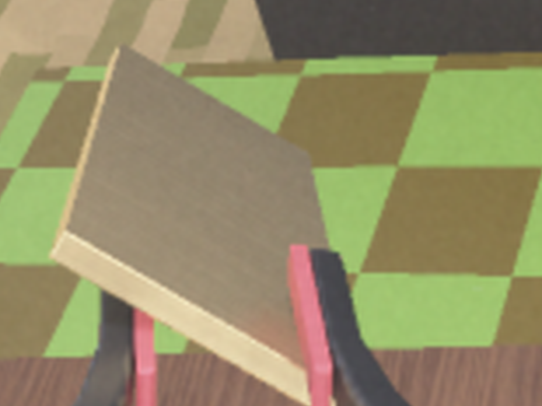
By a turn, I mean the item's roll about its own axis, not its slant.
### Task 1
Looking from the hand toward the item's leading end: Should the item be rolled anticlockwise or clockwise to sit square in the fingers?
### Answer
Anticlockwise
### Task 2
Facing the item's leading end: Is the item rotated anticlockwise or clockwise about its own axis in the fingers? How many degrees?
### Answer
Anticlockwise, 31°
